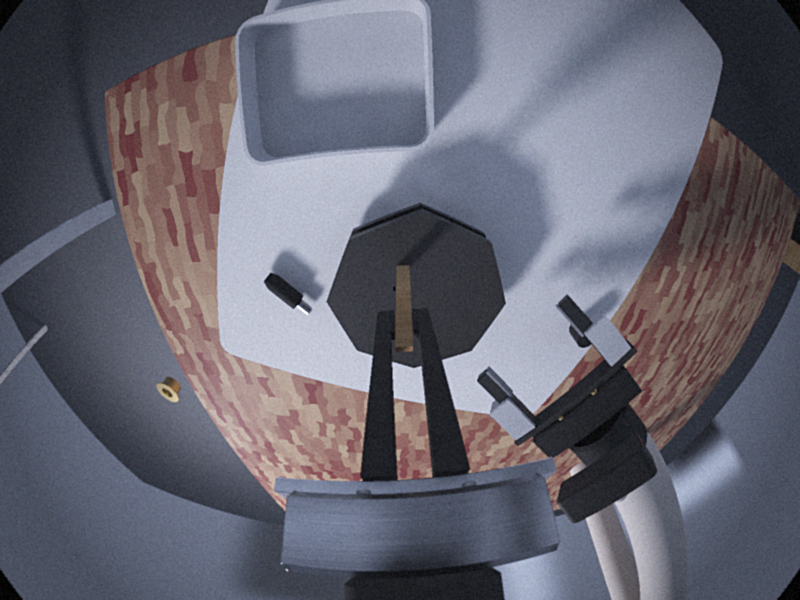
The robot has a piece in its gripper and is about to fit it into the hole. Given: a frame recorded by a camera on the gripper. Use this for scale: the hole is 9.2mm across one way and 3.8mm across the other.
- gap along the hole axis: 0 mm
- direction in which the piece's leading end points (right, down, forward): [0.00, -0.60, 0.80]
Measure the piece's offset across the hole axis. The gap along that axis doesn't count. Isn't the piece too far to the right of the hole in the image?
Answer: Yes
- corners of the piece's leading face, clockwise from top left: (396, 265), (409, 265), (409, 269), (396, 269)
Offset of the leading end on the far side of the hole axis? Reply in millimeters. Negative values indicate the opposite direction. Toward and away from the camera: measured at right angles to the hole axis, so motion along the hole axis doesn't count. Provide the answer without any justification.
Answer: -17
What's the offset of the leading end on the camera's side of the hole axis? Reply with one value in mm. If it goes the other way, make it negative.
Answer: 17
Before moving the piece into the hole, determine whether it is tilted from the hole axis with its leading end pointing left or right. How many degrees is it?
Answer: right, 1°
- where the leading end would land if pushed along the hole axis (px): (403, 267)
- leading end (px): (403, 267)
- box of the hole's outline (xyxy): [393, 286, 406, 291]
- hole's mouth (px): (399, 288)
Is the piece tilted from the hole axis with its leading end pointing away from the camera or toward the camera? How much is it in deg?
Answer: toward, 5°
